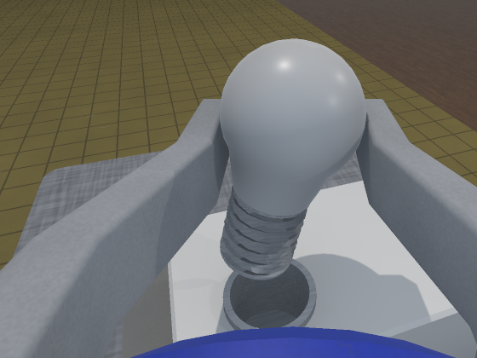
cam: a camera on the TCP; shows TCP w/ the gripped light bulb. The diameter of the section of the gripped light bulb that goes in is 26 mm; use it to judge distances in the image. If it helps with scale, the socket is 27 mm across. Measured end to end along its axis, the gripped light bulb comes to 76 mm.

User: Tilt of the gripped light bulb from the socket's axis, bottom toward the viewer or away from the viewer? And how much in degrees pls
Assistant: Toward, 1°
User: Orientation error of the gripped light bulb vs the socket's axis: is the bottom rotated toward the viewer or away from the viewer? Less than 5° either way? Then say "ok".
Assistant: ok
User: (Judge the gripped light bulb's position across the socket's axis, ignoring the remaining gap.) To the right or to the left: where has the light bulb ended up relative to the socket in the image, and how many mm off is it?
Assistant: To the left, 4.3 mm
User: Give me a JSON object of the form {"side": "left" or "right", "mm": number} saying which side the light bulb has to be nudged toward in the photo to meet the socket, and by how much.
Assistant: {"side": "right", "mm": 4.3}
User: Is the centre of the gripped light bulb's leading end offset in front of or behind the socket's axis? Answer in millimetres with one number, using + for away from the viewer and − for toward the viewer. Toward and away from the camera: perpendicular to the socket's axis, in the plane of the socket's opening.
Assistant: 6.2
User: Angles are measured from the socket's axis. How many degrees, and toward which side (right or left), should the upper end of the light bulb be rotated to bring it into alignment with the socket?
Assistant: 14° to the left
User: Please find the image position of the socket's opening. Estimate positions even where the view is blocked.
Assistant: [269, 290]
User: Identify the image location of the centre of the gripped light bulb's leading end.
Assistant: [255, 251]
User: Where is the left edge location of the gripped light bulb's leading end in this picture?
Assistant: [221, 247]
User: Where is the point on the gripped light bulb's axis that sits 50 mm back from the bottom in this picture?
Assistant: [289, 122]
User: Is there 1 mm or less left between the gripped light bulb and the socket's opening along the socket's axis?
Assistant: No
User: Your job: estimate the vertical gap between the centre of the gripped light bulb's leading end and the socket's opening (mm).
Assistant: 11.7 mm
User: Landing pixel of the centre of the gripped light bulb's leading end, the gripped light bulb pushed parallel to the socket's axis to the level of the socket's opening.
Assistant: [256, 276]
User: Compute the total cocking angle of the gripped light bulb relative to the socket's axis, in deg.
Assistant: 14°
